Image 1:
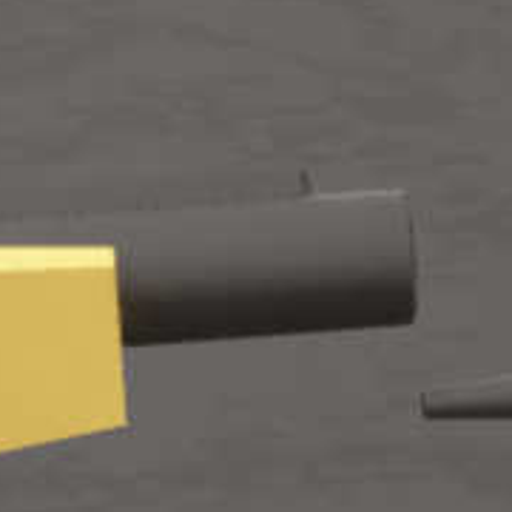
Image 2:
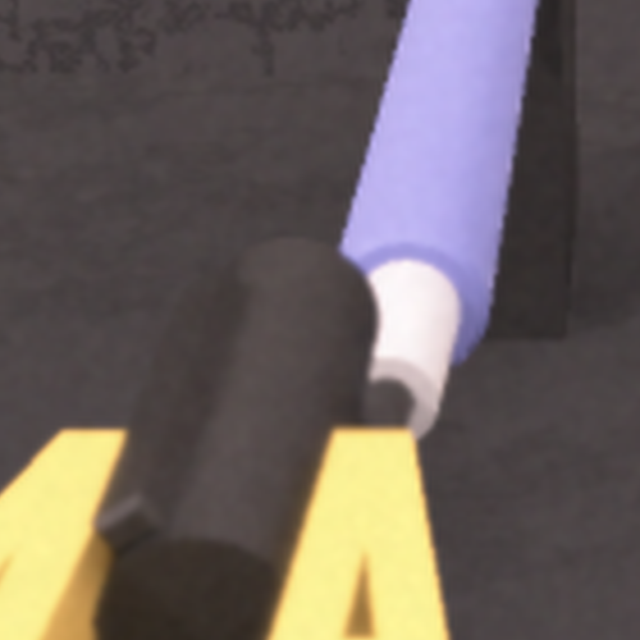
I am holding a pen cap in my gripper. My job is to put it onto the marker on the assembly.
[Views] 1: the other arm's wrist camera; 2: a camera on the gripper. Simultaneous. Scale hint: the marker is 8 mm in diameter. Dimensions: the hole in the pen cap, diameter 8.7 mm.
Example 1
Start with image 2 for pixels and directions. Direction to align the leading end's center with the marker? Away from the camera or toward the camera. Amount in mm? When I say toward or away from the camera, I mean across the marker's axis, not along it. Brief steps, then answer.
Image 2: leading end at (295, 315), marker at (372, 471)
Image 1: leading end at (408, 257), marker at (422, 405)
Let g be the gap along the axis, d the offset away from image 2's camera, and s the offset to the right in image 2
s ≈ -7.5 mm
In image 2 it looks -8.9 mm out along the axis: 0.48 g + 0.87 d + 0.03 s = -8.9
In image 1 it looks 0.2 mm out along the axis: 0.99 g + 0.07 d - 0.09 s = 0.2
Solving: g = 0.2 mm, d = -10.1 mm
So: 10.1 mm away

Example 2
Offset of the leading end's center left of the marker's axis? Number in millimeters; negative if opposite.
7.5
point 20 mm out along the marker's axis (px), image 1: (183, 425)
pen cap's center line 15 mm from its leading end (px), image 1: (229, 270)
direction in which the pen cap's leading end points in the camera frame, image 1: [0.98, -0.08, 0.15]
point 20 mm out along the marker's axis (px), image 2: (337, 631)
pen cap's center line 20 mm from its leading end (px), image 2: (251, 460)
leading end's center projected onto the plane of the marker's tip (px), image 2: (296, 314)
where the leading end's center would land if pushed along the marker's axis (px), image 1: (409, 257)

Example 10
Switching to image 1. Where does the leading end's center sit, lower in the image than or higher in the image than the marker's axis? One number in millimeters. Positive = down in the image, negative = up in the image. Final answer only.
-12.5

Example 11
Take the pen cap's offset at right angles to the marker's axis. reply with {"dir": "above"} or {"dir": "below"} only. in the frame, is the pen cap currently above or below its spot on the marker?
{"dir": "above"}
